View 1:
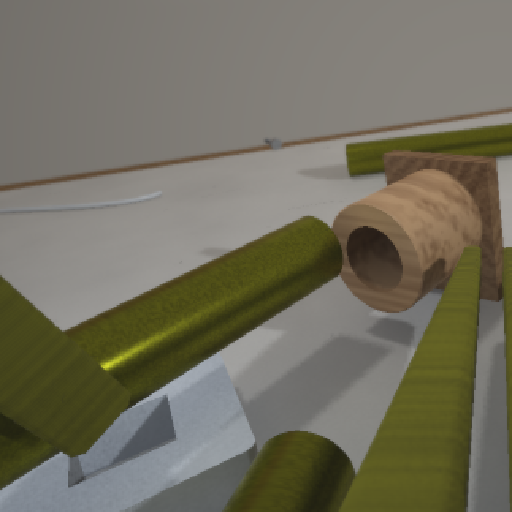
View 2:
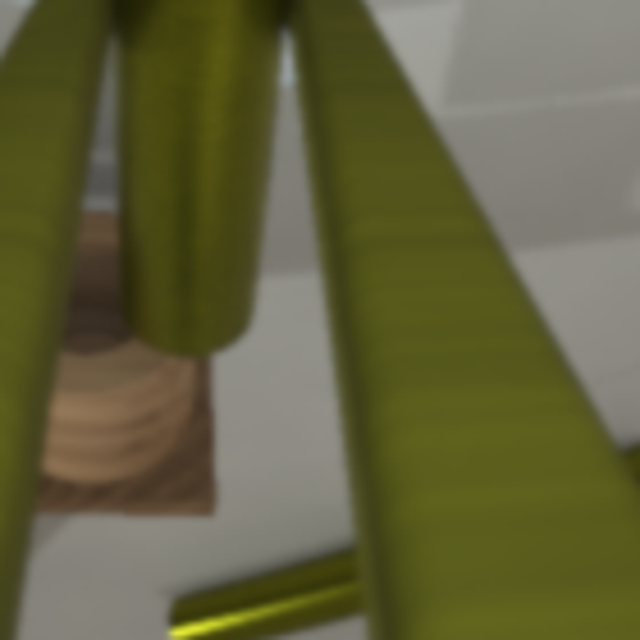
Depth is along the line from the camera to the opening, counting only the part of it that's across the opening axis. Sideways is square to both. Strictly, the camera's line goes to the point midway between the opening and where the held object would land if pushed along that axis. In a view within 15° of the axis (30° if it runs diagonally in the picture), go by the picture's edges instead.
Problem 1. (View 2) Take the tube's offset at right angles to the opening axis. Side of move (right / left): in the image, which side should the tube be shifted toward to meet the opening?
Left
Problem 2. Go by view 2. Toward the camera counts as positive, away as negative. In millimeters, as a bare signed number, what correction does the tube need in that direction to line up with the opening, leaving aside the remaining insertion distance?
-3.6
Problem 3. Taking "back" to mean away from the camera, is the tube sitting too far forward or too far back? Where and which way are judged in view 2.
too far forward
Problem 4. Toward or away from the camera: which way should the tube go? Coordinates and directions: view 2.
Away from the camera
